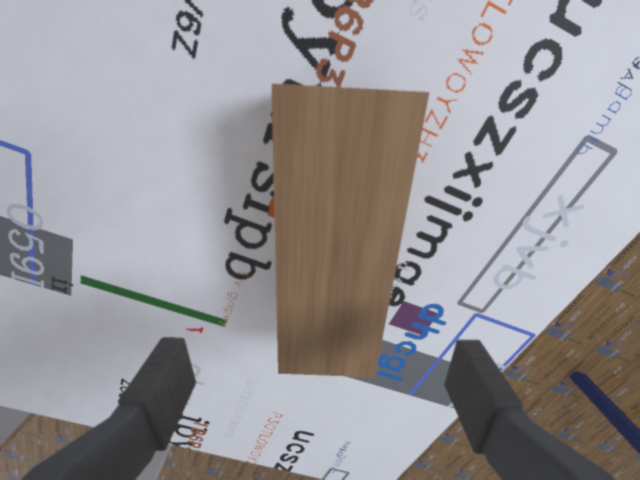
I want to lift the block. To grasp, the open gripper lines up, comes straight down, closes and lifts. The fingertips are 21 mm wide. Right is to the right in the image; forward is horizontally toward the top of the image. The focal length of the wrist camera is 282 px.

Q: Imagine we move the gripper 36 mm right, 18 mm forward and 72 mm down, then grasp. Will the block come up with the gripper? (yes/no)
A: no

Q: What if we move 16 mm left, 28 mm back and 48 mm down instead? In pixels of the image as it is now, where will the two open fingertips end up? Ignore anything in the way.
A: (209, 327) and (376, 328)

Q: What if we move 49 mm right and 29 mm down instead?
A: (323, 310) and (529, 311)

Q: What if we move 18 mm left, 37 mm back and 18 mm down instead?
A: (184, 385) and (380, 386)
